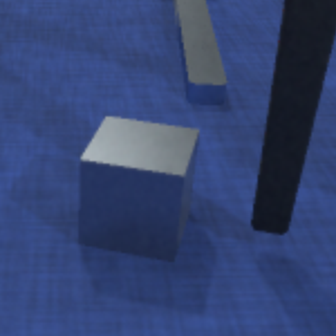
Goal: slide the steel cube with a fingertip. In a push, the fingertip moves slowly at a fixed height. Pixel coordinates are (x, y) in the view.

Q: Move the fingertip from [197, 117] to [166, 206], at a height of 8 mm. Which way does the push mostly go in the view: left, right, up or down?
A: down

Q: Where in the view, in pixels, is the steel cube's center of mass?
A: [139, 186]

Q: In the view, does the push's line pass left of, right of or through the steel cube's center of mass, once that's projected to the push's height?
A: Right of it

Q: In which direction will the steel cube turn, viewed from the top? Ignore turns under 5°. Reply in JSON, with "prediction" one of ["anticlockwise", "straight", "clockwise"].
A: {"prediction": "clockwise"}
